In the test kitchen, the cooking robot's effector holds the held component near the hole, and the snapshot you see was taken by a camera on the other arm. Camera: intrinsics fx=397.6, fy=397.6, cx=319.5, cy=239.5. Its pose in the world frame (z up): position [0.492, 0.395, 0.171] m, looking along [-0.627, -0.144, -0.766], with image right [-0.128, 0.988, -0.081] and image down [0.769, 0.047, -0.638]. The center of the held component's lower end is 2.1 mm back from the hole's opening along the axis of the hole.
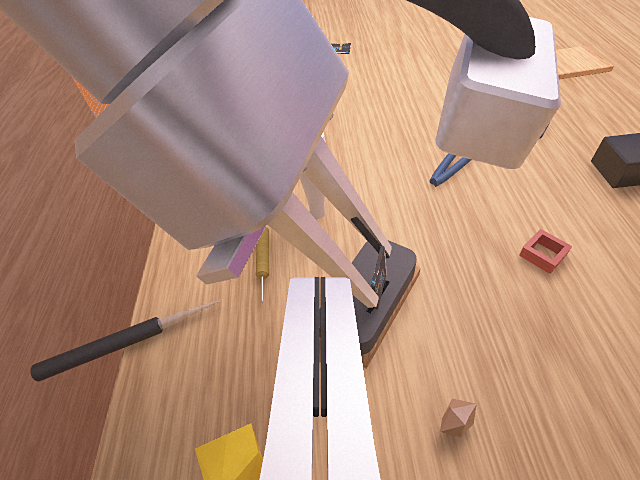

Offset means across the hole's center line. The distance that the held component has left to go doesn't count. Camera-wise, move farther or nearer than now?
Nearer
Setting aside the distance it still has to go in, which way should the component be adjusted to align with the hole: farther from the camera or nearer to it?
Nearer
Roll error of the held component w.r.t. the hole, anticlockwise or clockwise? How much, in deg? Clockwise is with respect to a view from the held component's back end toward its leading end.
anticlockwise, 14°
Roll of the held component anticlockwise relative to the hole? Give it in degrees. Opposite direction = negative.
14
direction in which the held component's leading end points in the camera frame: [0.17, 0.52, 0.84]
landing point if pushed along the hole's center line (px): [380, 292]
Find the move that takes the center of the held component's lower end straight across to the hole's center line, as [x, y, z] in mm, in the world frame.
[2.6, -1.2, 0.0]
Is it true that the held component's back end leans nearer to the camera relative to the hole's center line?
yes
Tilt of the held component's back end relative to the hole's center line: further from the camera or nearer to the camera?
nearer
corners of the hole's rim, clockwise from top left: [385, 280], [389, 281], [370, 313], [366, 311]
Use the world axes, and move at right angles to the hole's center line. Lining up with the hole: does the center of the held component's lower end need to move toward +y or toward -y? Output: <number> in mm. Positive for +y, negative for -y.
-1.2
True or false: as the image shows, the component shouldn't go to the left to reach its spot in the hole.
False
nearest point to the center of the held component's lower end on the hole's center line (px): [378, 294]
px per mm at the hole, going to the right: 1.7
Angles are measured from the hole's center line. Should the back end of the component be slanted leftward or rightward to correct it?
It should be slanted rightward.
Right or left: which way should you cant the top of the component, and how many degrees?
Right, 4 degrees
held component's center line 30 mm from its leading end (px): [378, 267]
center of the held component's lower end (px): [380, 290]
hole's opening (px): [378, 296]
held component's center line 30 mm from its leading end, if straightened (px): [382, 260]
